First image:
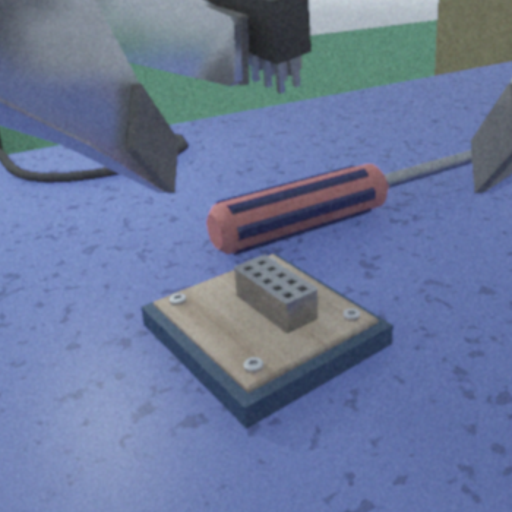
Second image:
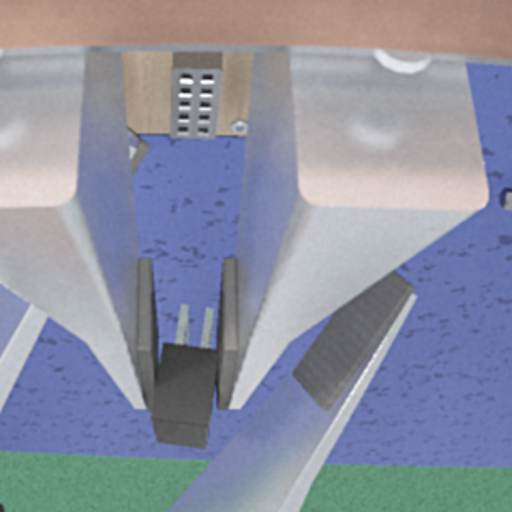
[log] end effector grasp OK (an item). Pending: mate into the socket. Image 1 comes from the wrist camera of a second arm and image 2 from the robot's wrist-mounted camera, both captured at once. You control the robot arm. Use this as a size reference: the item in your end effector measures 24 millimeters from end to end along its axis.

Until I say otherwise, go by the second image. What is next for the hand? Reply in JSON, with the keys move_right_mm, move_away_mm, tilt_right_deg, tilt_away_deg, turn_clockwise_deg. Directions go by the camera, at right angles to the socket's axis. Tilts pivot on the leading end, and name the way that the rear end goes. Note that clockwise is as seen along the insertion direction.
{"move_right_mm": 0.0, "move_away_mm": 0.0, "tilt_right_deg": 9, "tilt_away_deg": -8, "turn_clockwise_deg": 2}
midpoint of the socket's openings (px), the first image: (274,277)
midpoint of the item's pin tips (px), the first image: (263,77)
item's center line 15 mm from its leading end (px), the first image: (258,22)
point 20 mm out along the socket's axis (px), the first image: (271,216)
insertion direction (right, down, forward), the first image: [0.02, 0.94, 0.35]
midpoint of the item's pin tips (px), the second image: (197,323)
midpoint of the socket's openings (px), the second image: (195,105)
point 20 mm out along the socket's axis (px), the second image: (195,170)
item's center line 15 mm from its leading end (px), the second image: (187,391)
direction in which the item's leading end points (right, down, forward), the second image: [0.15, -0.96, 0.25]
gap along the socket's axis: 59.9 mm
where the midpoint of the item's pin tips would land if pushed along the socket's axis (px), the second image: (195,105)
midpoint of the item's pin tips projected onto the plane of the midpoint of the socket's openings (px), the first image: (274,277)
